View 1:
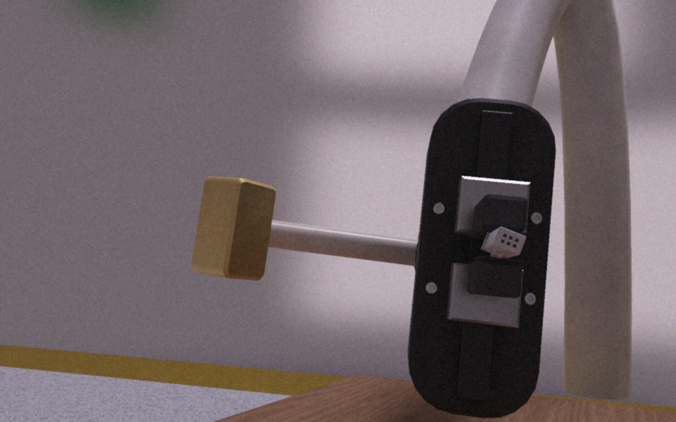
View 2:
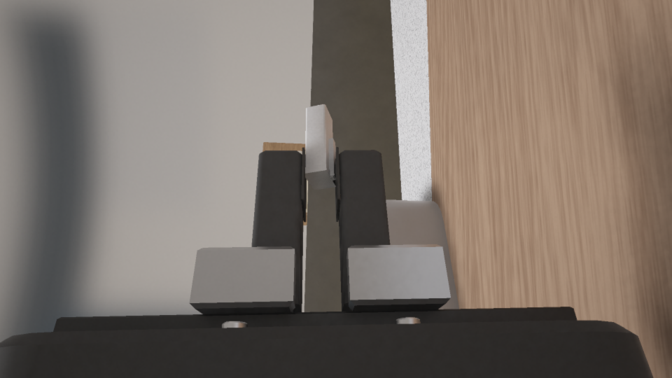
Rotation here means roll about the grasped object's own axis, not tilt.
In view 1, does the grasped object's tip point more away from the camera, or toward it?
toward
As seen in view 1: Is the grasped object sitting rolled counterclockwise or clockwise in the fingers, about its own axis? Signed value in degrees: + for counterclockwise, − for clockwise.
-16.6
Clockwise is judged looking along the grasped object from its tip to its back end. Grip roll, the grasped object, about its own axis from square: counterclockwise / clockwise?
clockwise
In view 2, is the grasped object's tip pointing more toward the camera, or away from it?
away
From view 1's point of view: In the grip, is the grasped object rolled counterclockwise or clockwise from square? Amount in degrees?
16.6° clockwise
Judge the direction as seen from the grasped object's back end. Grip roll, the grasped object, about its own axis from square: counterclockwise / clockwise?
counterclockwise
